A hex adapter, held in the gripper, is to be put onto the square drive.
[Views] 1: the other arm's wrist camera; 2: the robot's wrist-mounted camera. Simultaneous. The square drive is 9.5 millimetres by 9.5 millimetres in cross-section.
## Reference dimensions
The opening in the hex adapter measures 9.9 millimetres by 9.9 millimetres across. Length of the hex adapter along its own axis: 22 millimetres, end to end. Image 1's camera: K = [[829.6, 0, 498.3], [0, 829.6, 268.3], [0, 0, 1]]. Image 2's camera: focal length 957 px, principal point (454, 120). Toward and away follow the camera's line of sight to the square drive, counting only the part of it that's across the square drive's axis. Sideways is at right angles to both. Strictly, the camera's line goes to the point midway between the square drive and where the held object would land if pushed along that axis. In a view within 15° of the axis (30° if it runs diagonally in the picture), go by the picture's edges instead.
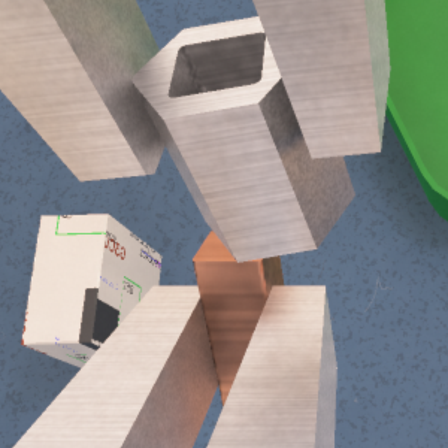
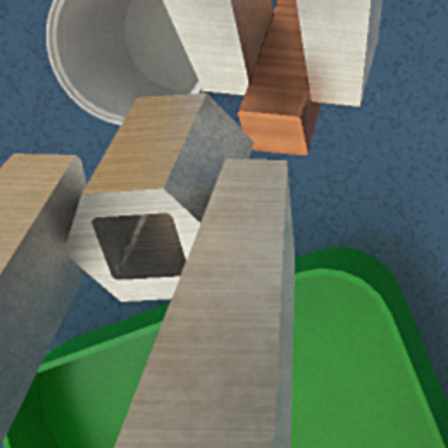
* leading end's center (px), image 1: (281, 209)
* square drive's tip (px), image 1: (235, 245)
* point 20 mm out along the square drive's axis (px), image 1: (211, 107)
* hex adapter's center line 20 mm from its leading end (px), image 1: (225, 80)
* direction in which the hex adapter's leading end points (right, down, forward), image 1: [0.11, 0.66, 0.75]
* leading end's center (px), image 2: (186, 145)
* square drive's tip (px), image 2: (273, 133)
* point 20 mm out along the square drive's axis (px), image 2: (238, 247)
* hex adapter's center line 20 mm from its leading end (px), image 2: (146, 236)
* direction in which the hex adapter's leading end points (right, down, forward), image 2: [0.01, -0.53, 0.85]
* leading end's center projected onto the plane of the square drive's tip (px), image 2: (205, 97)
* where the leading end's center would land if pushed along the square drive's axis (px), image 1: (289, 270)

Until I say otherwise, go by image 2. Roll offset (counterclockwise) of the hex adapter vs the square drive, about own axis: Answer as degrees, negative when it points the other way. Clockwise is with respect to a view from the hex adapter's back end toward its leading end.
+6.5

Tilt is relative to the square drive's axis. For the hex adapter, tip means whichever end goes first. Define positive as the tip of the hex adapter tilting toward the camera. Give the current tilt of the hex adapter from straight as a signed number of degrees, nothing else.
-20.1

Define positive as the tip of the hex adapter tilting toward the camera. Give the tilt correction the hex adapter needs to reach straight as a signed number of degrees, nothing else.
20.1

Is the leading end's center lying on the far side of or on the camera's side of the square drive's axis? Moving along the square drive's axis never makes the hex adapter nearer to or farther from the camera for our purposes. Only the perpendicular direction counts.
camera's side

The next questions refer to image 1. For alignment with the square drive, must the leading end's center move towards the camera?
no
